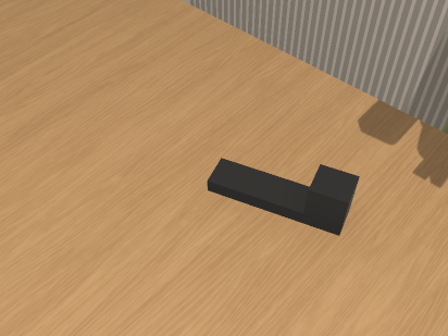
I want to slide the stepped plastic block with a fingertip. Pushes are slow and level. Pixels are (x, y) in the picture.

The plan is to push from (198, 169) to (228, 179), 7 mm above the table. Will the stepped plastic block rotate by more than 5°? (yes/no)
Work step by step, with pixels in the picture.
In the picture, it goes mostly right.
The center of mass is at (297, 195). Projected to the push's height, it's at (296, 201).
The push's line passes through the center of mass.
Pushing right, through the center of mass, slides it with almost no turn.
Answer: no
